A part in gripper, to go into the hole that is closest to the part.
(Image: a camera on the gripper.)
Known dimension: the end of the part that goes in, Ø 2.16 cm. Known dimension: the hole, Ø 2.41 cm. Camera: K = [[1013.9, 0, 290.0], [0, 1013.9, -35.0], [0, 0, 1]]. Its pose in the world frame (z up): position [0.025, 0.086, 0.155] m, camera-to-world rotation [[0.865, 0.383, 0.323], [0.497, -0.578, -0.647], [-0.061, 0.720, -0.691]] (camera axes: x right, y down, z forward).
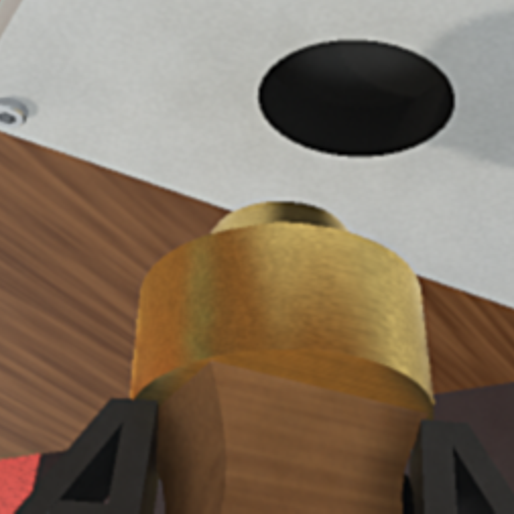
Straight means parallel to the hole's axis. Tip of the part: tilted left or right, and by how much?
Left by 4°
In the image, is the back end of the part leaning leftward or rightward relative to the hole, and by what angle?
Rightward, 4°
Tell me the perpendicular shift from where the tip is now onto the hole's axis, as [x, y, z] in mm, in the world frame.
[3.7, 10.2, 0.0]
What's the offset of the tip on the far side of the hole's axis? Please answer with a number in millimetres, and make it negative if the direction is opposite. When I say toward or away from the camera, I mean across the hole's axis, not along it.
7.0
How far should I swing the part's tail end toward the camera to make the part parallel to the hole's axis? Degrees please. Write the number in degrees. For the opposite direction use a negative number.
-3
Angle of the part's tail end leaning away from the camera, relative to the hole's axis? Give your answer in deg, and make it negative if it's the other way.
-3
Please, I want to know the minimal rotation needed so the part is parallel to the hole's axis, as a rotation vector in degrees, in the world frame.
[5, -2, 0]
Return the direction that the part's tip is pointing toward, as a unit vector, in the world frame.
[-0.04, -0.08, -1.00]
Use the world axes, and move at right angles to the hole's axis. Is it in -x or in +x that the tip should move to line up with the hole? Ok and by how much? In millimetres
+x, 3.7 mm
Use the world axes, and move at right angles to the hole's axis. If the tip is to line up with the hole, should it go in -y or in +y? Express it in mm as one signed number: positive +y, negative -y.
10.2
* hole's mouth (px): (355, 102)
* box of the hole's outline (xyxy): [258, 39, 455, 157]
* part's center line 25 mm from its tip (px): (282, 460)
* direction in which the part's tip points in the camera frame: [-0.02, -0.69, 0.73]
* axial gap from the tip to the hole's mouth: 15.0 mm
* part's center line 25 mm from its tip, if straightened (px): (263, 465)
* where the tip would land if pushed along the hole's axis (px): (288, 131)
